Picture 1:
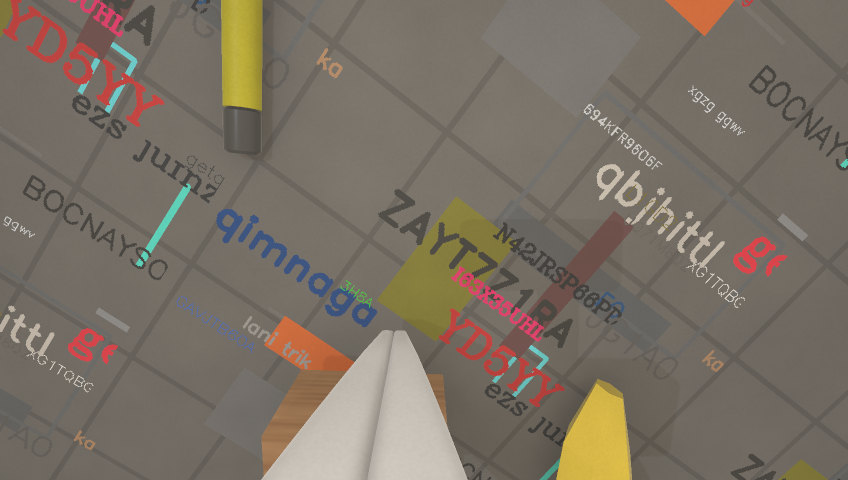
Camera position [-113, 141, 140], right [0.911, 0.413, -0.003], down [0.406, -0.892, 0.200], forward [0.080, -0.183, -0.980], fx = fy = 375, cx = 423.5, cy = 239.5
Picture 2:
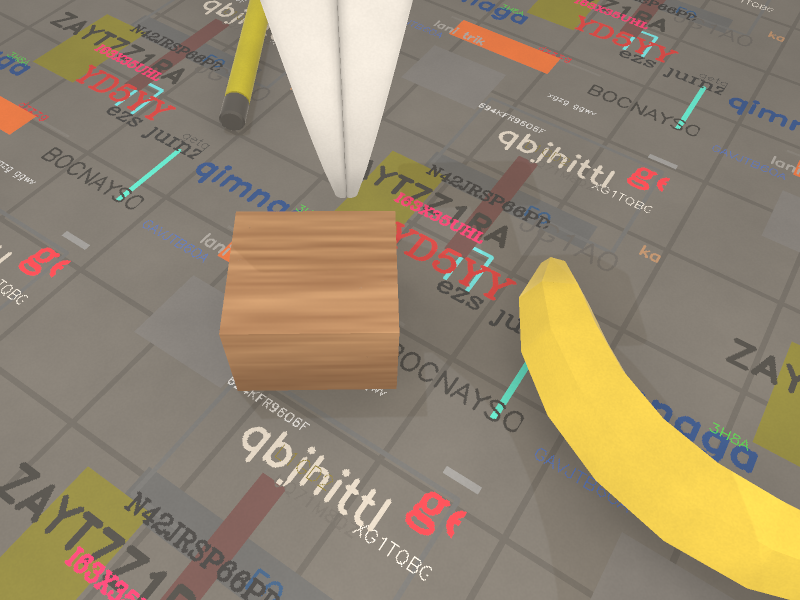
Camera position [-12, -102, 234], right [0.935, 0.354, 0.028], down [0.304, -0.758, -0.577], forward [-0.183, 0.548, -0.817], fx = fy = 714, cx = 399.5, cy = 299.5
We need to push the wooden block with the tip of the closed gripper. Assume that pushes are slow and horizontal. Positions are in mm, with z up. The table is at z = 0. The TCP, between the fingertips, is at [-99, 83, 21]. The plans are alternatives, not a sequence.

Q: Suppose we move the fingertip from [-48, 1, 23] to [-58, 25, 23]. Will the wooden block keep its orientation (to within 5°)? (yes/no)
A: no

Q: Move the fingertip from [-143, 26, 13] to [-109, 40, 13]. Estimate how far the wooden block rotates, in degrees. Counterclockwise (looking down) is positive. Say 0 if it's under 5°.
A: -19

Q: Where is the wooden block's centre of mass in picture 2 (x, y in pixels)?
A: [316, 300]

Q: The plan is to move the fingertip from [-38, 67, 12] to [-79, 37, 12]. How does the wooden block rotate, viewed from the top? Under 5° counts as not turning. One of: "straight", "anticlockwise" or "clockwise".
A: straight

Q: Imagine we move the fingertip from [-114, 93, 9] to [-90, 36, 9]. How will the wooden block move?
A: It slides along with almost no turn.

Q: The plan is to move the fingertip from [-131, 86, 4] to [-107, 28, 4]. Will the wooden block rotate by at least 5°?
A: Yes

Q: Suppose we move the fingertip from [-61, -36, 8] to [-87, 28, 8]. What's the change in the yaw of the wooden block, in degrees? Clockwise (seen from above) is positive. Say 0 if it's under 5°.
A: 0

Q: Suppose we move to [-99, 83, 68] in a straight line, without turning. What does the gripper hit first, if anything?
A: Nothing

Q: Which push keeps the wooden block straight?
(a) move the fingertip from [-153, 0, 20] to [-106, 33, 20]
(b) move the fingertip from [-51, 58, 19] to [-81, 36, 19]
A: (b)

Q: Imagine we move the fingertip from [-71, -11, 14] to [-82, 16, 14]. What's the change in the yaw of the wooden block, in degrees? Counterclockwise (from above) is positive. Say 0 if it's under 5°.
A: 0
